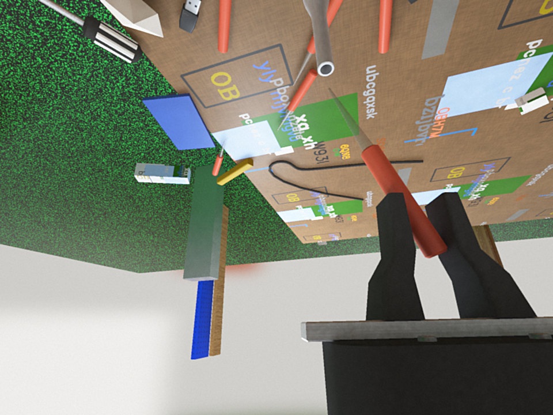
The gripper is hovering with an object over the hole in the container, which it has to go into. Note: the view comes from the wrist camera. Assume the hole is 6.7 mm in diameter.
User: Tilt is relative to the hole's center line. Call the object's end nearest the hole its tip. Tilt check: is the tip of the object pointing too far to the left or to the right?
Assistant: left

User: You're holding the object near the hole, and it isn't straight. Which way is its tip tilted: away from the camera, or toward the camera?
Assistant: toward

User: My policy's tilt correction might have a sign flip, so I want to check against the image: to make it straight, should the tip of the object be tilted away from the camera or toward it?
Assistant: The tip should be tilted away from the camera.
